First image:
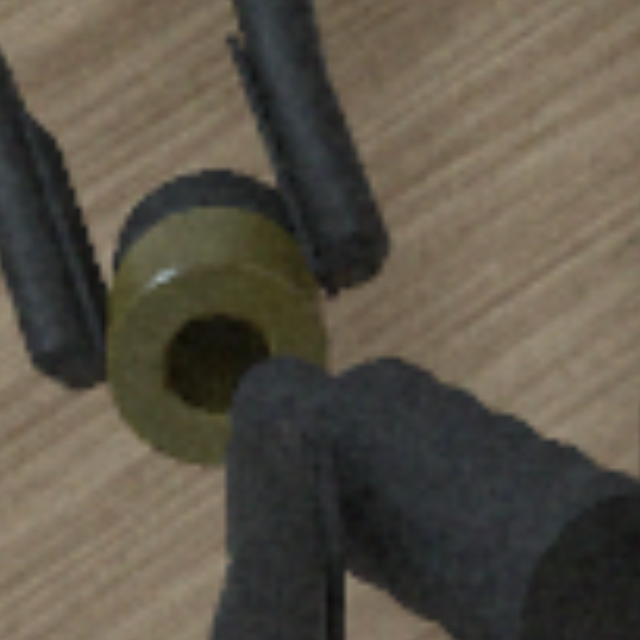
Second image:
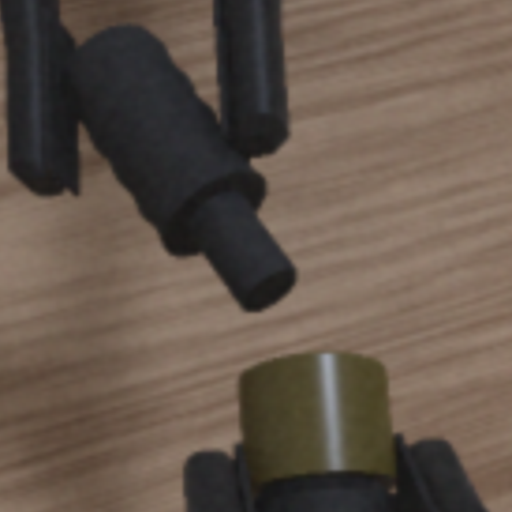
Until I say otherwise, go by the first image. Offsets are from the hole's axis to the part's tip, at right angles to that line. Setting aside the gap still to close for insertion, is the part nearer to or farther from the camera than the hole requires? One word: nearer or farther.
nearer
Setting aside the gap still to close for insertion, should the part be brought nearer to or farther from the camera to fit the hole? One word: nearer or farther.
farther
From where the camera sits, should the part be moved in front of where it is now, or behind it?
behind
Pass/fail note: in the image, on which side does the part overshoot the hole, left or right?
Right
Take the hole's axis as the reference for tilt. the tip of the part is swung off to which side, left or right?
left
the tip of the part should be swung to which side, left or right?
right
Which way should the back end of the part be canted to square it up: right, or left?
It should be canted left.
